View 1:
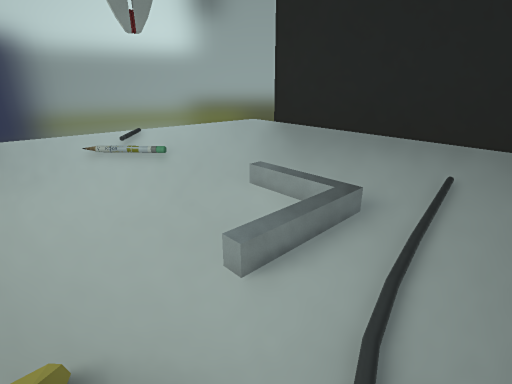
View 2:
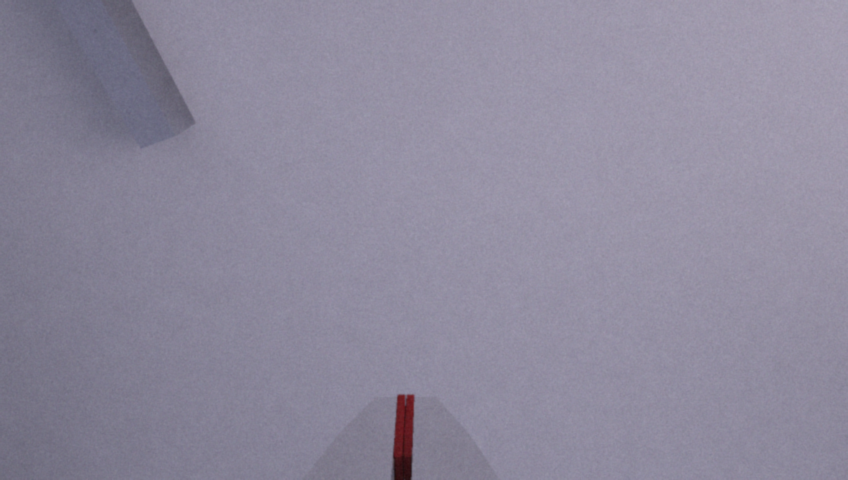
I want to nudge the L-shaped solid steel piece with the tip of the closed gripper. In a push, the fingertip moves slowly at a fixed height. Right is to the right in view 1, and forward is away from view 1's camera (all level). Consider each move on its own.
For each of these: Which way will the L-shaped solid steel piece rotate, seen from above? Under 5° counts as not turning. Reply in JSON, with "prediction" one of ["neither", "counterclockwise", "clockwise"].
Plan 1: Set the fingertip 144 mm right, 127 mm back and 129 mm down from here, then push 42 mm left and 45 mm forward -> {"prediction": "clockwise"}
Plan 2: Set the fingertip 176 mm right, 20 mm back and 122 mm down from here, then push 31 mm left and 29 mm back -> {"prediction": "neither"}
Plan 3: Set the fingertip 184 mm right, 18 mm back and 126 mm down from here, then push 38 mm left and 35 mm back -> {"prediction": "neither"}
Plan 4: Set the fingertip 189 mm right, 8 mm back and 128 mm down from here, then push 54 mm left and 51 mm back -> {"prediction": "neither"}
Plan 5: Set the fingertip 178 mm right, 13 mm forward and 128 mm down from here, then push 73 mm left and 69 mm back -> {"prediction": "counterclockwise"}
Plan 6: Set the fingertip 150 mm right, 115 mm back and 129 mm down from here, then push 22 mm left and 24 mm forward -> {"prediction": "clockwise"}
